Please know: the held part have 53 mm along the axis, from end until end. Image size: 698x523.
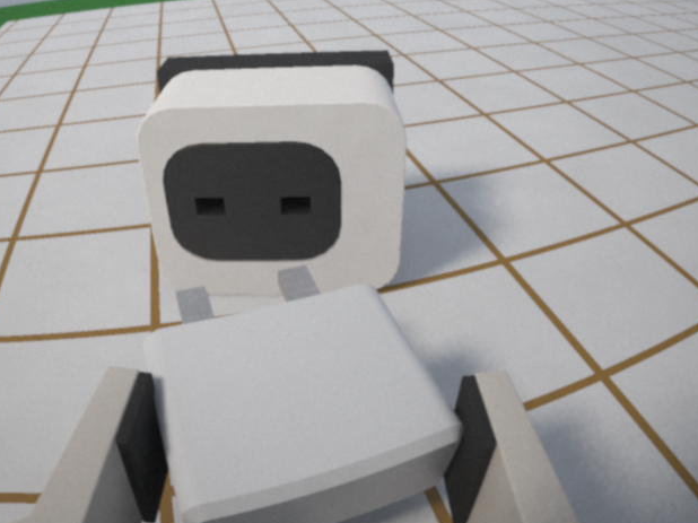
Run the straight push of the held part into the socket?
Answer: Not yet. Swing the held part's back end 21° left and 2° towards the camera, pivoting on its tip. Roll it 2° counterclockwise, as seen from its back end. Move the held part 0.9 mm towards the camera. Then push it straight in.
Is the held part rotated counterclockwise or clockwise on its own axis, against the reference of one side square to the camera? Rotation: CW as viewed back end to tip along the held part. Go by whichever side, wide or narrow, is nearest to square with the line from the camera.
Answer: clockwise
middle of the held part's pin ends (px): (241, 283)
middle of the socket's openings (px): (252, 206)
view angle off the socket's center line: 33°
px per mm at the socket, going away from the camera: 3.3
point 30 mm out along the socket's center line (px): (239, 281)
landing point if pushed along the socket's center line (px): (253, 209)
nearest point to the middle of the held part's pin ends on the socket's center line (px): (239, 279)
